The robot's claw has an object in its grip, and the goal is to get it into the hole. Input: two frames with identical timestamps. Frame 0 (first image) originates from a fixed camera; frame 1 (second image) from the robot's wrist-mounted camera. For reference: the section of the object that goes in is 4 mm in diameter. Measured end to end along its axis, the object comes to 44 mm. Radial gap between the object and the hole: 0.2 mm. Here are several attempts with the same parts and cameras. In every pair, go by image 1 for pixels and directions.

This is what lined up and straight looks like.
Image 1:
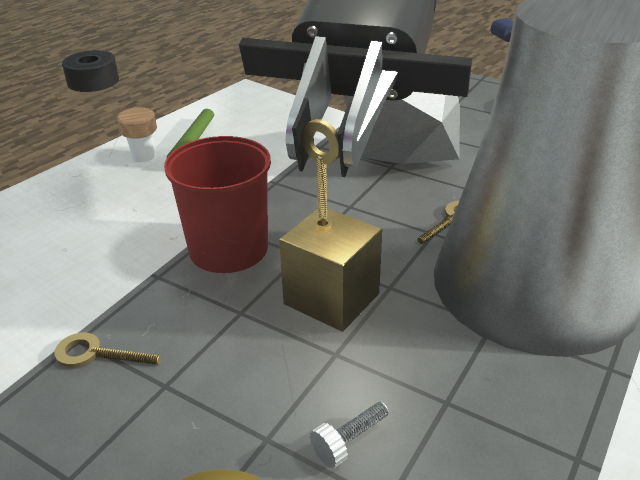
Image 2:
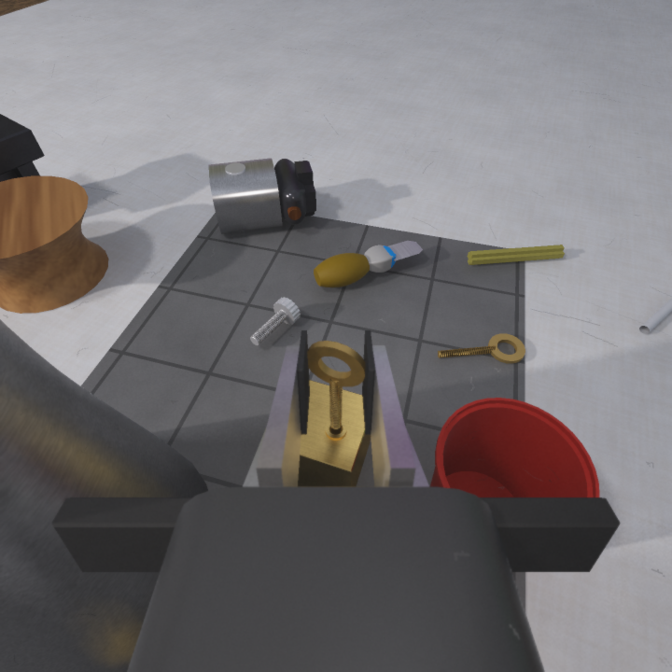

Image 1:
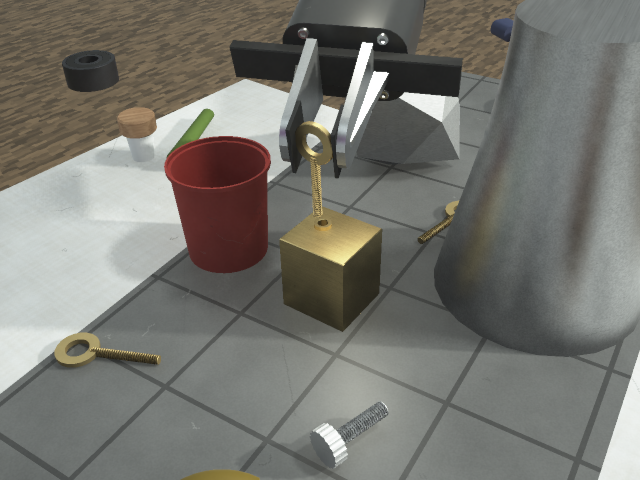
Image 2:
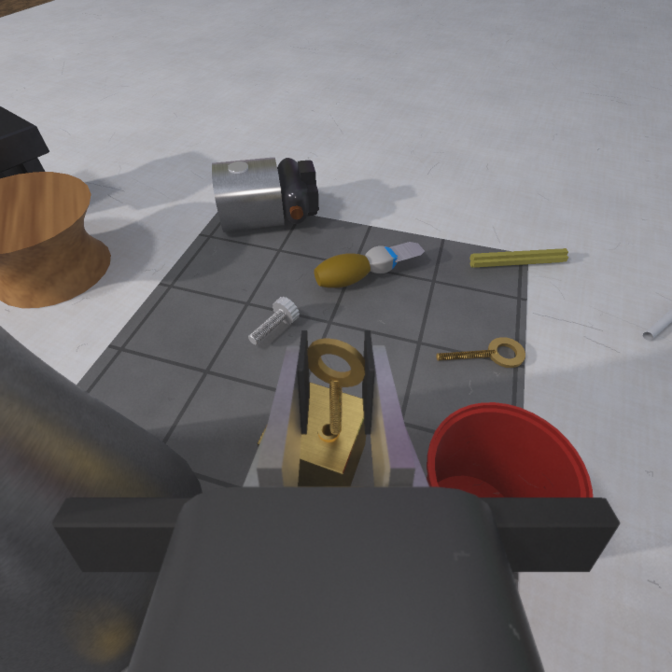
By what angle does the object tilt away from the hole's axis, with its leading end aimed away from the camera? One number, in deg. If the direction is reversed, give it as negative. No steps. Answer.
3.8
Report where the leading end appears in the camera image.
(317, 215)
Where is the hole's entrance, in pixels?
(322, 222)
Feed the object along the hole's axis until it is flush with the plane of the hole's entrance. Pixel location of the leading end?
(317, 219)

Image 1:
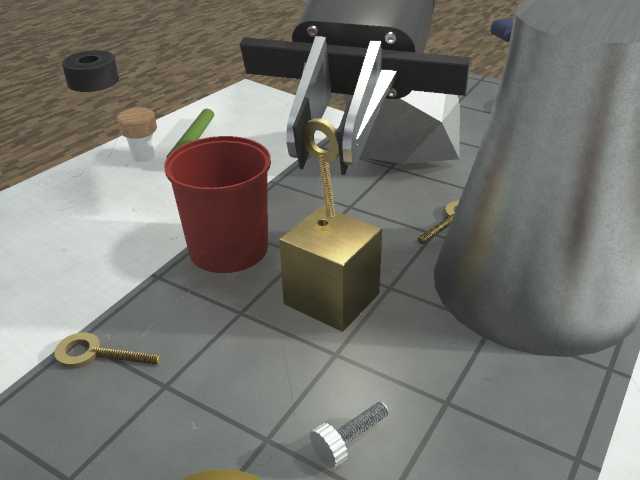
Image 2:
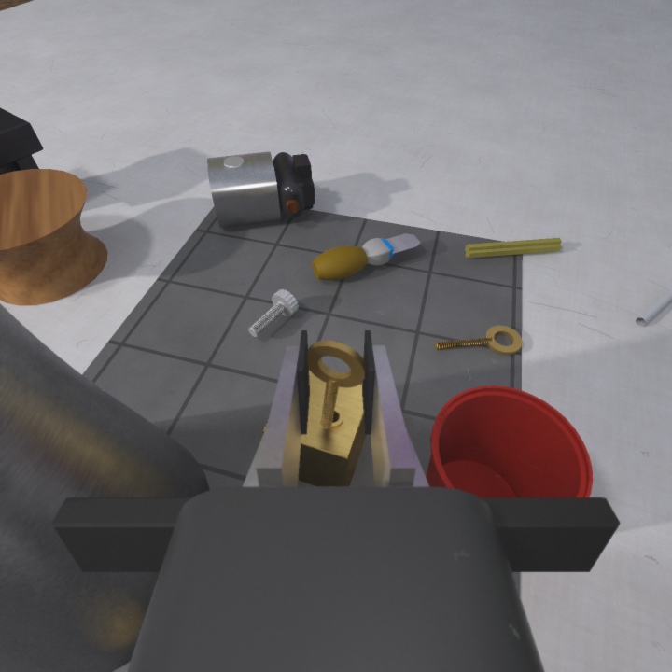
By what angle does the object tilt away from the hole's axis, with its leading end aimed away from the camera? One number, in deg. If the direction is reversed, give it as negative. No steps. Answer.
-1.6
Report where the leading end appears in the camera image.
(330, 215)
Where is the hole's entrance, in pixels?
(322, 222)
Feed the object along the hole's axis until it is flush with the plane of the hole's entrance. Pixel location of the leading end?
(330, 218)
